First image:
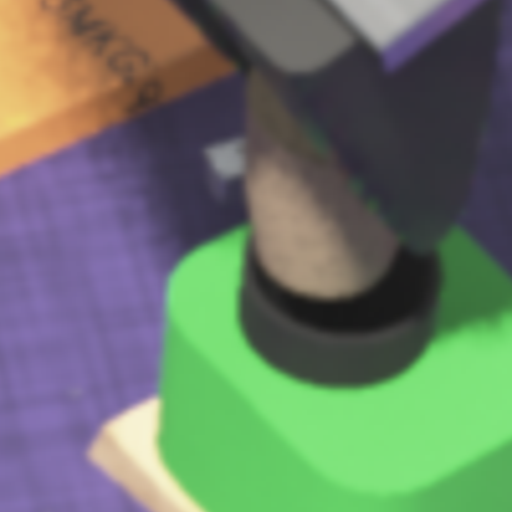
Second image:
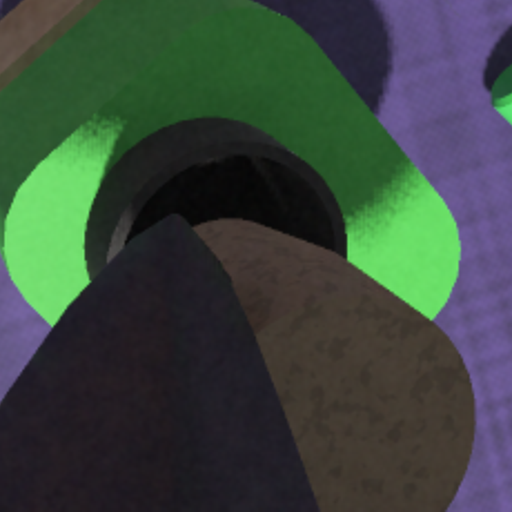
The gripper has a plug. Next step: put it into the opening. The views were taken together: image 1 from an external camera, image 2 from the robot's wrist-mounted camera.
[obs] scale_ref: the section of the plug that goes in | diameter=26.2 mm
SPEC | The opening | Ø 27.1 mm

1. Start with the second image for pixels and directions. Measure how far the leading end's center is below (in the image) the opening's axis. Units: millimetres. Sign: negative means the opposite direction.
1.7
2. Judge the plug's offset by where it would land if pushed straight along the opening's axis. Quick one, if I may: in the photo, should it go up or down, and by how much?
Up, 1.7 mm
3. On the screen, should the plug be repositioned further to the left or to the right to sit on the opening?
It should be repositioned further to the right.
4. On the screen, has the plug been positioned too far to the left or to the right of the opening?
It has been positioned too far to the left.
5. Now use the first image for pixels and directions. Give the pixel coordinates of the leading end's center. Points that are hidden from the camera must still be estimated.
[324, 245]
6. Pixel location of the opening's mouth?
[342, 267]
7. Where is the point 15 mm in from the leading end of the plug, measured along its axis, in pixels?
[333, 174]
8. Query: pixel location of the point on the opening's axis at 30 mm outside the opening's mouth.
[362, 125]
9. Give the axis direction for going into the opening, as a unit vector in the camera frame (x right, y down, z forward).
[-0.10, 0.65, 0.75]
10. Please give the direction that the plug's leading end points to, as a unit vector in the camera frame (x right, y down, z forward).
[-0.10, 0.65, 0.75]
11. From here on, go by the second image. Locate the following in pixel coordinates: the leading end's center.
[221, 304]
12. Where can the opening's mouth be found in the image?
[229, 265]
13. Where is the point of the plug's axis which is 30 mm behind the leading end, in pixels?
[332, 440]
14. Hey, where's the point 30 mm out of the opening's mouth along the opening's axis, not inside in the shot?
[336, 384]
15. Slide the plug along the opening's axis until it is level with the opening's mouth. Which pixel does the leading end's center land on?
[203, 282]
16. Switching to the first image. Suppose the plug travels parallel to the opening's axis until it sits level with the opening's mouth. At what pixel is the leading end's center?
[320, 274]
